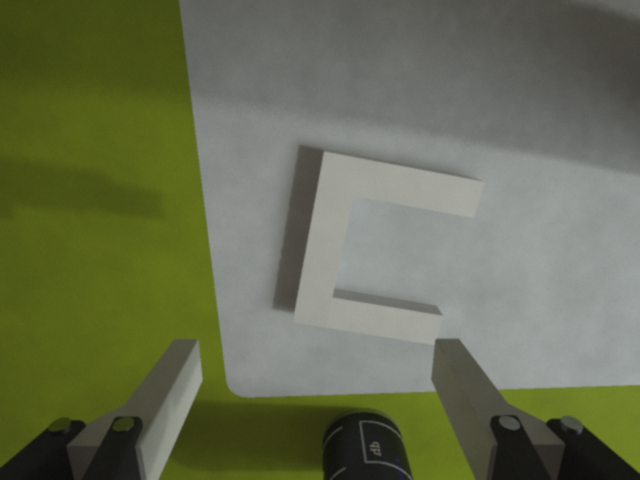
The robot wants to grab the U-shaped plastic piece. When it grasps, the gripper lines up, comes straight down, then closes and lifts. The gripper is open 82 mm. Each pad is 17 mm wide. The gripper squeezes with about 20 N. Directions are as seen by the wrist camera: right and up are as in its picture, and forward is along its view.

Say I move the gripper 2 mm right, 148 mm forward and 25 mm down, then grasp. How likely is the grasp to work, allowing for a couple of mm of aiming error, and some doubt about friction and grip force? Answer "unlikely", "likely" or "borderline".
unlikely

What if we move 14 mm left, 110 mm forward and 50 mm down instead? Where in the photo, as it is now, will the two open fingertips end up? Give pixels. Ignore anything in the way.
(231, 385) and (360, 385)

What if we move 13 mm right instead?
(236, 360) and (468, 360)

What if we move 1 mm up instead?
(200, 358) and (433, 357)

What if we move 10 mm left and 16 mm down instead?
(173, 405) and (405, 404)

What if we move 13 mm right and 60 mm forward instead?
(262, 323) and (423, 323)

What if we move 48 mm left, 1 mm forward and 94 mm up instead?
(67, 95) and (298, 96)

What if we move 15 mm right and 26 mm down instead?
(242, 435) and (474, 434)
